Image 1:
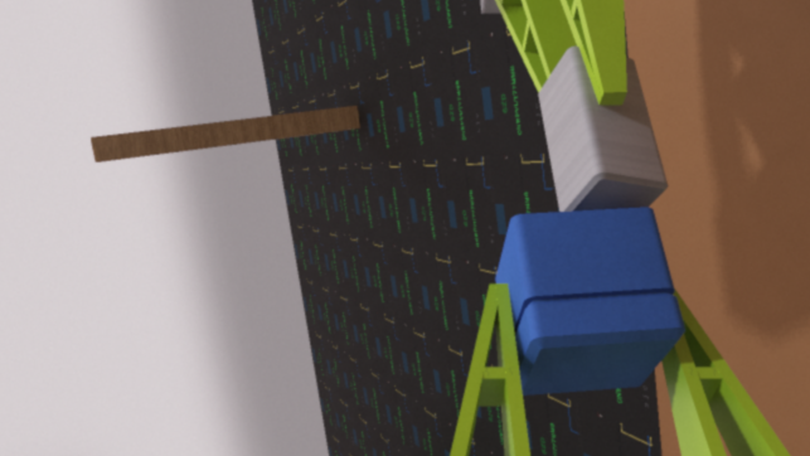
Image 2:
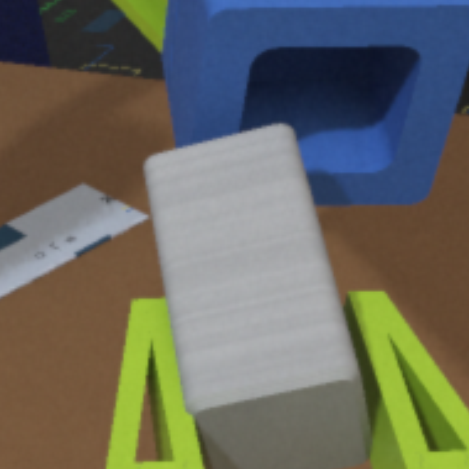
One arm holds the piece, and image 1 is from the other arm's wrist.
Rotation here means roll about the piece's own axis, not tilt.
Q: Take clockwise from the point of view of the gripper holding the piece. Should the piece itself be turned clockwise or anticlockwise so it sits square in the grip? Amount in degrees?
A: 17 degrees clockwise
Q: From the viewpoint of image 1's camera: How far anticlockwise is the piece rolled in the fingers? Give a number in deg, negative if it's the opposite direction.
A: -17
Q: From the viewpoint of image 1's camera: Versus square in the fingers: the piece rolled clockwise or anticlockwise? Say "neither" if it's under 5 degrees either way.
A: Clockwise
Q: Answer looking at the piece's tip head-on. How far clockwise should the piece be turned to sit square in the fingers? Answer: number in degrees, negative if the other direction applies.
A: -17
